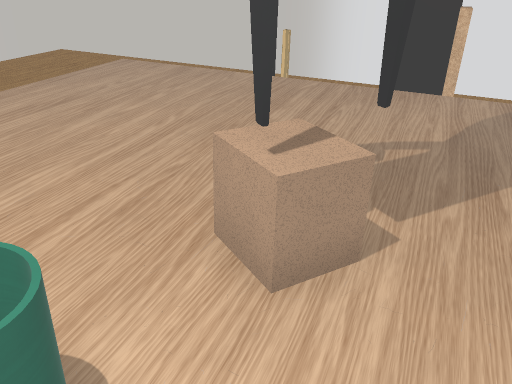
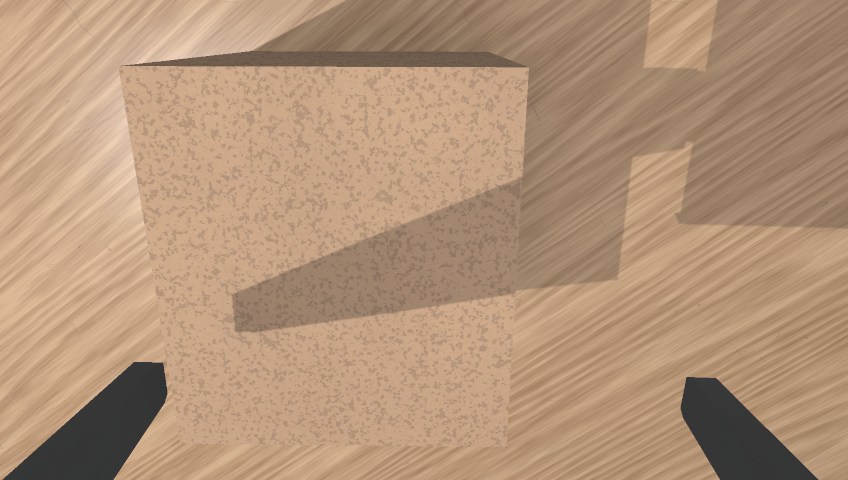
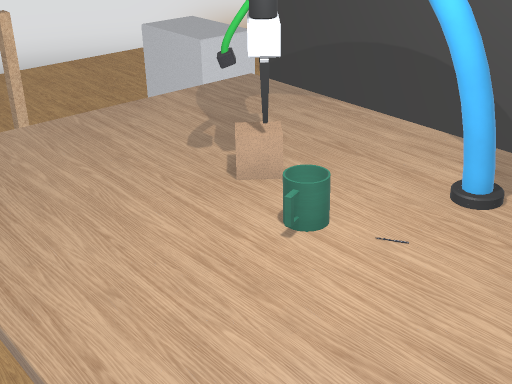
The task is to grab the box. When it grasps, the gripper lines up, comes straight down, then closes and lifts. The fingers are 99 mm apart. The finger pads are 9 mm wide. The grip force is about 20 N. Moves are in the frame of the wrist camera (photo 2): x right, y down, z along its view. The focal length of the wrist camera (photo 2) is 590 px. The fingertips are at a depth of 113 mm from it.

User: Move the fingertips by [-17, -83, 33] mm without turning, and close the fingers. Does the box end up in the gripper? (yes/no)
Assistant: no

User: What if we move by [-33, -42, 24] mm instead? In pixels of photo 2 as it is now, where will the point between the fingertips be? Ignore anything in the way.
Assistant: [280, 180]

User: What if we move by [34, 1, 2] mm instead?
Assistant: [598, 388]
